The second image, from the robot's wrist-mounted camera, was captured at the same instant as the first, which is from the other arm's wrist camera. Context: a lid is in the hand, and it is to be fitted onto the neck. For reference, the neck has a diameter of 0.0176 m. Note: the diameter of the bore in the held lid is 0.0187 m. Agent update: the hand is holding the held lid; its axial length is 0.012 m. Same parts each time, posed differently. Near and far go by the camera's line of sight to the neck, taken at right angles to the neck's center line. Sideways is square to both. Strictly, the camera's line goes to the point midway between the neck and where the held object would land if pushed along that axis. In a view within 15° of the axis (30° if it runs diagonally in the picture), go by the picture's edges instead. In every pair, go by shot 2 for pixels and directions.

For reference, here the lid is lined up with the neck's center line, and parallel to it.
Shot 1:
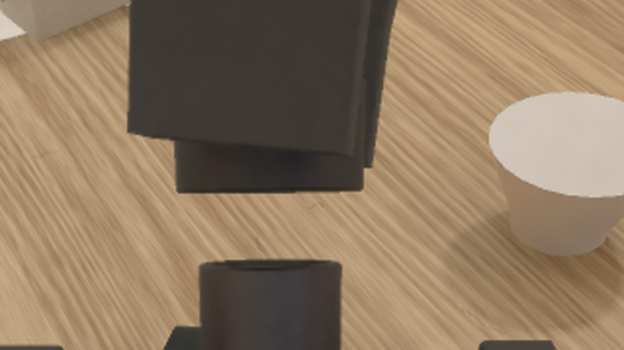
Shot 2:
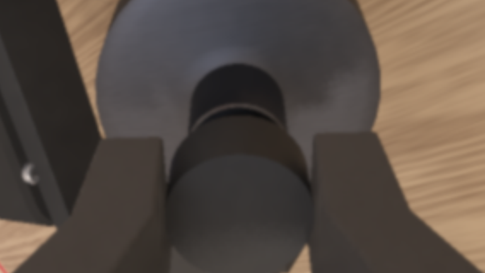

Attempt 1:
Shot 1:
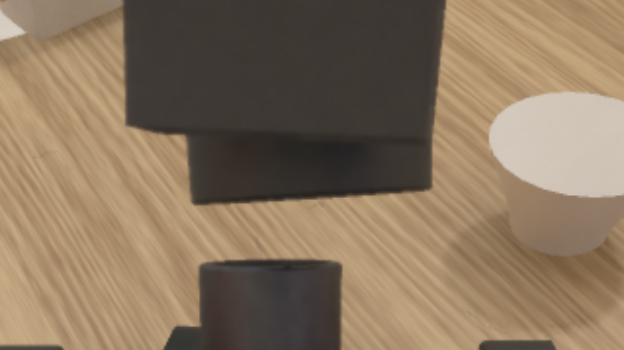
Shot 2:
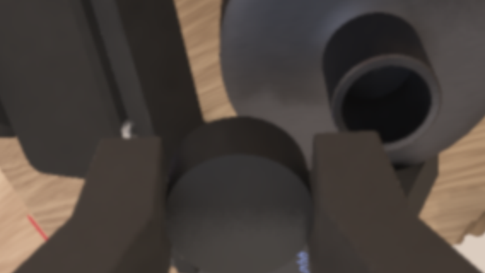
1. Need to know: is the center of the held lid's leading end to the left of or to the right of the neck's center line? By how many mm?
25 mm left
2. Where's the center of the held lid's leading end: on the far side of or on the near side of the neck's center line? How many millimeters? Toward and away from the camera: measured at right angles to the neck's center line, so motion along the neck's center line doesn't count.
4 mm to the far side
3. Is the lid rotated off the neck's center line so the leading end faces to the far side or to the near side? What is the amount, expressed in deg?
3° to the far side
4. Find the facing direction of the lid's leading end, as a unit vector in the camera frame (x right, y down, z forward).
[0.03, -0.60, 0.80]

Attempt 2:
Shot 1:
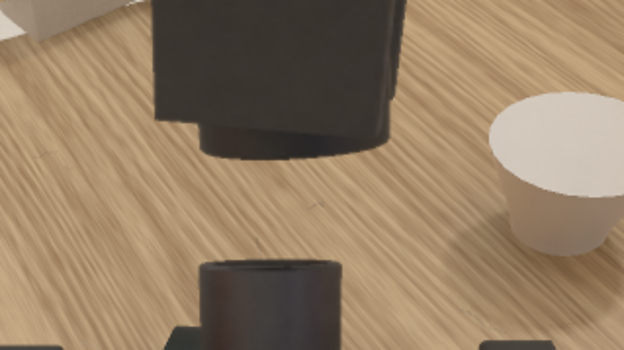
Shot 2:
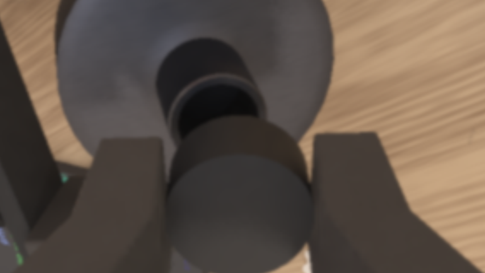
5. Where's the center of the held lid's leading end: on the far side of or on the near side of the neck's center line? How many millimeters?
3 mm to the far side
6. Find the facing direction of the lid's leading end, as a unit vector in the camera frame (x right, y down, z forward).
[0.03, -0.60, 0.80]
